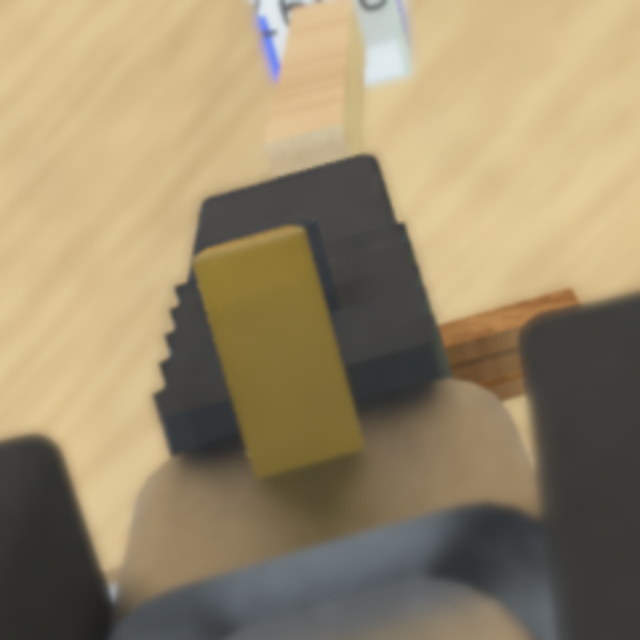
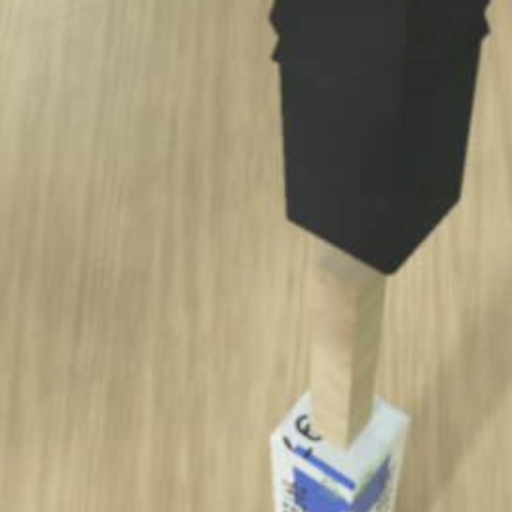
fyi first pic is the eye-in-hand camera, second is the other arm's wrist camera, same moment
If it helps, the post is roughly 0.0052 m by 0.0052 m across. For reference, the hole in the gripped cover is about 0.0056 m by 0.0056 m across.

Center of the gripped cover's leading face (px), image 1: (310, 259)
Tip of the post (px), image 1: (312, 170)
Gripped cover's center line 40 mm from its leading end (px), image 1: (339, 596)
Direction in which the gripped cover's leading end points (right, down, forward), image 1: [-0.09, -0.13, 0.99]
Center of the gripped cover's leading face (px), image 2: (373, 208)
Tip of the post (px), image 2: (350, 254)
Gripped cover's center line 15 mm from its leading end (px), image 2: (380, 64)
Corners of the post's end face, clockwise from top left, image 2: (344, 219), (390, 248), (357, 289), (310, 259)
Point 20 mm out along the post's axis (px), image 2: (359, 106)
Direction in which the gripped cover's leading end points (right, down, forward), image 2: [-0.01, 0.47, 0.88]
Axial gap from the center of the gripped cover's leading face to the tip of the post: 9.3 mm
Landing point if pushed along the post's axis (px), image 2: (368, 269)
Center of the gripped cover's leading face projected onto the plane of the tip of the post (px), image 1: (316, 203)
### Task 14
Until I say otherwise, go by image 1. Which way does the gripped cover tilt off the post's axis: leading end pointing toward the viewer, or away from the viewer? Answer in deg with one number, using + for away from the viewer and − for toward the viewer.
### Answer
7
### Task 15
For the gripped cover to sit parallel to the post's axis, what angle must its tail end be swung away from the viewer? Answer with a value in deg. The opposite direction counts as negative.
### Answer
7
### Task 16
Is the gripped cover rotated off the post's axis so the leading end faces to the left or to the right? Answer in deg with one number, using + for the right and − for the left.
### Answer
-3
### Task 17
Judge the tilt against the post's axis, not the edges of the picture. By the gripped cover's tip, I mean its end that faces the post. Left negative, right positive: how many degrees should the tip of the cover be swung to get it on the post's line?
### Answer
3°
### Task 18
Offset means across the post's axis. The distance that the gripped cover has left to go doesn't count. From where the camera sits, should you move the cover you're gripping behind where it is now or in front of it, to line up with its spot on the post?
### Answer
In front
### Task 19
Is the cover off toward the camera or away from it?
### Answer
away
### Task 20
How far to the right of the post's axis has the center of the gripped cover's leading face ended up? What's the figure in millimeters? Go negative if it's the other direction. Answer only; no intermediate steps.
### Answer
0.5
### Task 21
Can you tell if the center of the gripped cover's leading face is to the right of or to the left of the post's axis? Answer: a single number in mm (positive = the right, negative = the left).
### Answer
0.5
